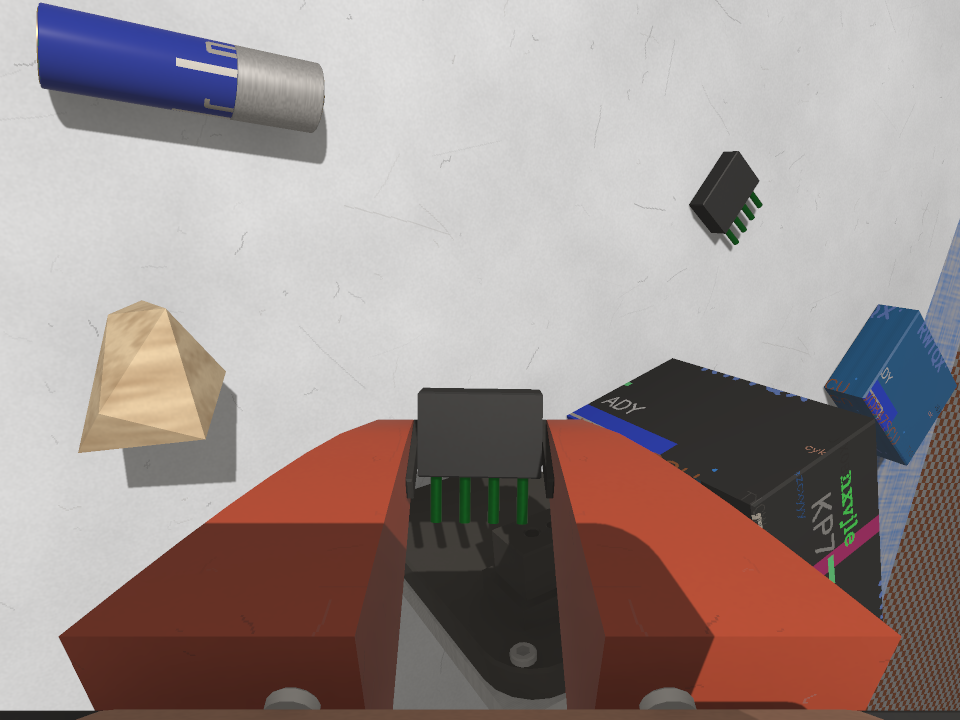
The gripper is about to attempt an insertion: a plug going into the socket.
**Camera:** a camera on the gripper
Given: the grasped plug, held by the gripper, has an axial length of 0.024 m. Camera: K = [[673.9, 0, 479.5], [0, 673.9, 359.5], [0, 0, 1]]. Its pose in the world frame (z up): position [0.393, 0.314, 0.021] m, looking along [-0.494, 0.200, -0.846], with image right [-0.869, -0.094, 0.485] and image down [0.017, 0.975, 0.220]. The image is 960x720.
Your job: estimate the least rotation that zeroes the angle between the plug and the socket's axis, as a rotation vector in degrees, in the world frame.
[-8, -2, 11]

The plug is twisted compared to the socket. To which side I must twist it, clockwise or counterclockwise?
Counterclockwise

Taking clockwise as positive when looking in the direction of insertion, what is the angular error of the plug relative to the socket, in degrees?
30°

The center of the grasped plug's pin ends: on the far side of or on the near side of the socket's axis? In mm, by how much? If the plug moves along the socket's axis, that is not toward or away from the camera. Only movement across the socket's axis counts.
12.9 mm to the near side

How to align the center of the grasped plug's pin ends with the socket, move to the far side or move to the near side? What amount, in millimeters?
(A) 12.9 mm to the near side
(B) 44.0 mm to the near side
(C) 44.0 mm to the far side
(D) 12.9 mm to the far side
D

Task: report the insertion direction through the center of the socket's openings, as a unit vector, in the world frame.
[-0.20, 0.98, 0.00]

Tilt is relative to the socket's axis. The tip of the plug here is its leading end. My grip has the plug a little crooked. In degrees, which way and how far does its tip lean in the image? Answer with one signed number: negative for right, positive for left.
5°

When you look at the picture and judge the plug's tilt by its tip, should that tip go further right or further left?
The tip should go further right.

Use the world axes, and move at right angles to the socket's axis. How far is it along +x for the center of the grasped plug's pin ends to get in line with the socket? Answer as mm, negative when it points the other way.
-19.8

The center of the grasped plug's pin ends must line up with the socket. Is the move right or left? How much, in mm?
15.9 mm right

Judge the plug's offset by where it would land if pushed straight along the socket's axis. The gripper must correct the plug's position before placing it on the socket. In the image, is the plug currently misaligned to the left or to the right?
To the left

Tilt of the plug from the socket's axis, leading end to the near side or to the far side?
Near side

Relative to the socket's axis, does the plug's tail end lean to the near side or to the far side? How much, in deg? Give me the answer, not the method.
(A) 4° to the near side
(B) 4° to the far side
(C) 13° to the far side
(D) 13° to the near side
C

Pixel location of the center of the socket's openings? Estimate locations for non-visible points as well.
(564, 519)

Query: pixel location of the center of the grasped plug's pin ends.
(478, 522)

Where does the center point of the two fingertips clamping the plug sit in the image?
(480, 427)

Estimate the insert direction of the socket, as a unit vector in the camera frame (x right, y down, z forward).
[0.08, 0.95, 0.30]

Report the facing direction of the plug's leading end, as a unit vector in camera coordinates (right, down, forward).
[-0.01, 1.00, 0.08]

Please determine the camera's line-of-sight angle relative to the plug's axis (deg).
72

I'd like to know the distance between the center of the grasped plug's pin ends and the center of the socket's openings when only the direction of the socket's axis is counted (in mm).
8.2

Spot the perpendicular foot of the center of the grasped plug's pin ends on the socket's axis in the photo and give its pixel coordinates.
(562, 482)

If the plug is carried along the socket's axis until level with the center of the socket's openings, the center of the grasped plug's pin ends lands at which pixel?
(482, 562)
